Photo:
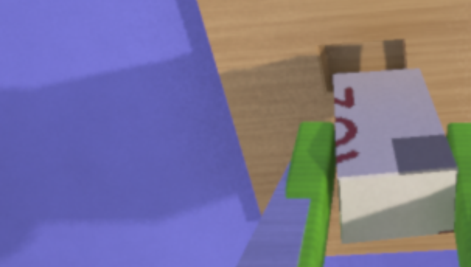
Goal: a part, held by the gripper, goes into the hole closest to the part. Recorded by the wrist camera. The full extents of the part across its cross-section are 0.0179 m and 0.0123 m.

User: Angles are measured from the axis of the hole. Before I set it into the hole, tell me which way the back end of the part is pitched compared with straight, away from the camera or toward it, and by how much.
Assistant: Toward the camera by 9°
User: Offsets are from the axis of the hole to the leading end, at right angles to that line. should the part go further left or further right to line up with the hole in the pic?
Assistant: further left
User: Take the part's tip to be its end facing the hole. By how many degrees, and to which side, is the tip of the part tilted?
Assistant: 6° to the left
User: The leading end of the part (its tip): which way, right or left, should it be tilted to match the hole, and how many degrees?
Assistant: Right, 6°
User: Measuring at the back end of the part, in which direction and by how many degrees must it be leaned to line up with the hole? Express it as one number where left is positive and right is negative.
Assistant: +6°
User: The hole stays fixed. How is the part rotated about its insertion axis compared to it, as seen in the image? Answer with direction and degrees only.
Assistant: clockwise 5 degrees
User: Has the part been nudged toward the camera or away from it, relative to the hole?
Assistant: Toward it
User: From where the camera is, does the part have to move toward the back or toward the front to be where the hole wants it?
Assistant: back
